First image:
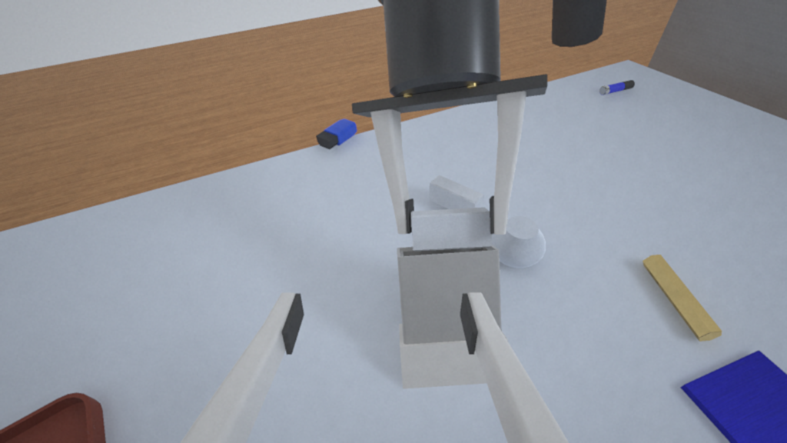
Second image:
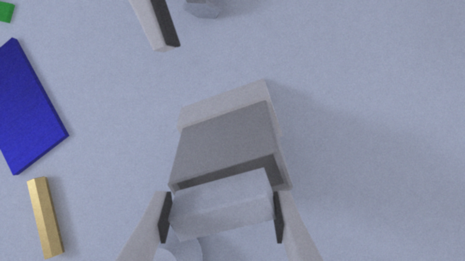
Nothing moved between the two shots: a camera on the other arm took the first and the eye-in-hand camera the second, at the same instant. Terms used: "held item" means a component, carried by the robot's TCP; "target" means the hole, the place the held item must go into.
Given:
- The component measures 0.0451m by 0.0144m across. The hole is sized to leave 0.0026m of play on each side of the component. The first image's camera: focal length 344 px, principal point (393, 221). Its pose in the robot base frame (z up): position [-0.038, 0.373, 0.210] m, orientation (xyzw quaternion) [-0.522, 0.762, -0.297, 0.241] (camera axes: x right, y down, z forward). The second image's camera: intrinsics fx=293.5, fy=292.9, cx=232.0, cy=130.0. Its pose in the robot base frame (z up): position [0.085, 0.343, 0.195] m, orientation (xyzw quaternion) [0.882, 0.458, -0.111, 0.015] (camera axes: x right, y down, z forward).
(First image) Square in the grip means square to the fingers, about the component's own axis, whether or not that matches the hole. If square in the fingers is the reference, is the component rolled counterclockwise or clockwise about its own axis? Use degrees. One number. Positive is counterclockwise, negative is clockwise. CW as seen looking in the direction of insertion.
19
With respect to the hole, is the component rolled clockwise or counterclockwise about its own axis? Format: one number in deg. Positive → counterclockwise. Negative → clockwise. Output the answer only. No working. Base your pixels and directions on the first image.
-1
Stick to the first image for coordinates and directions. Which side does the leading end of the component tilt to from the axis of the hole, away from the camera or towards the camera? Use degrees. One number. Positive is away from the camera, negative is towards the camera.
6
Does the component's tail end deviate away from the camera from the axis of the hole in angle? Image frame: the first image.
No
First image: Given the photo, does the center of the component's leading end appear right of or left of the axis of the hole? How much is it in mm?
Right, 3.4 mm
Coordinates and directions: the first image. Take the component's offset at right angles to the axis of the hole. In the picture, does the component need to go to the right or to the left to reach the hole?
It needs to go to the left.
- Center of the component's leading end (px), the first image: (450, 246)
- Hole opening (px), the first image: (445, 248)
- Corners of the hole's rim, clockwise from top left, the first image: (402, 248), (482, 242), (491, 249), (403, 255)
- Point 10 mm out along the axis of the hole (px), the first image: (444, 232)
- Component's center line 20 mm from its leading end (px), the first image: (449, 213)
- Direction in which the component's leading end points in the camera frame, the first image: [0.06, 0.97, 0.23]
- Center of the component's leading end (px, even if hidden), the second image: (224, 189)
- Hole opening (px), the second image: (230, 186)
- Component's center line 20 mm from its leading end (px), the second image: (221, 218)
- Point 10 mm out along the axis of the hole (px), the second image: (230, 200)
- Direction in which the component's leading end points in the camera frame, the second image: [0.04, -0.44, 0.90]
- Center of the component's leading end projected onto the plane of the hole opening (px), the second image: (224, 187)
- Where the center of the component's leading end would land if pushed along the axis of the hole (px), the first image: (450, 248)
